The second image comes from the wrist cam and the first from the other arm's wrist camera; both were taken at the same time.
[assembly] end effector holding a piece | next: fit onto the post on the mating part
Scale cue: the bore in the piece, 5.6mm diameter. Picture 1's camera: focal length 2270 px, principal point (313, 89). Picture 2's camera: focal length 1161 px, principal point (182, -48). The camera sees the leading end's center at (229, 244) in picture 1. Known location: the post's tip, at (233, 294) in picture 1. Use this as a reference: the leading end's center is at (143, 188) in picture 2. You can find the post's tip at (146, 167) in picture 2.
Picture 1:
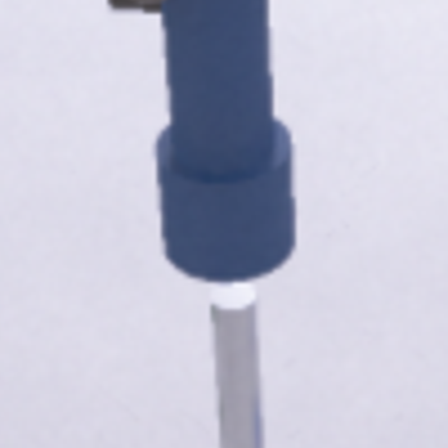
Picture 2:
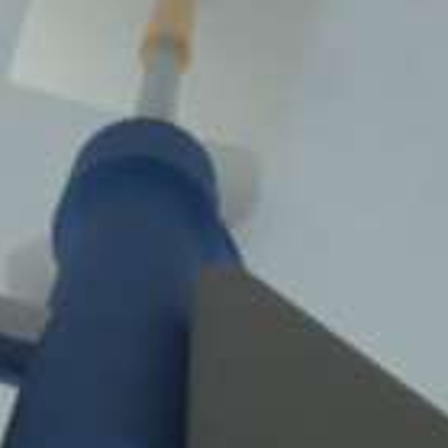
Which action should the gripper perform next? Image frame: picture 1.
It's lined up and straight, so slide it straight on.
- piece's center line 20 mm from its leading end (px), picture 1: (220, 96)
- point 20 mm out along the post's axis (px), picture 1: (224, 151)
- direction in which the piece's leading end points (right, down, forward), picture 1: [0.03, 0.84, 0.55]
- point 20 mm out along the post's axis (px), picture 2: (135, 233)
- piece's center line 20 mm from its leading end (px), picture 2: (130, 264)
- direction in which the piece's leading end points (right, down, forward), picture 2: [0.02, -0.11, 0.99]
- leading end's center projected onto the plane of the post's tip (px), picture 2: (146, 167)
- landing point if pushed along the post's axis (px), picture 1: (232, 294)

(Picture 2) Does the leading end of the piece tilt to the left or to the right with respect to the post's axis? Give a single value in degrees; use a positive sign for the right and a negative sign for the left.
0
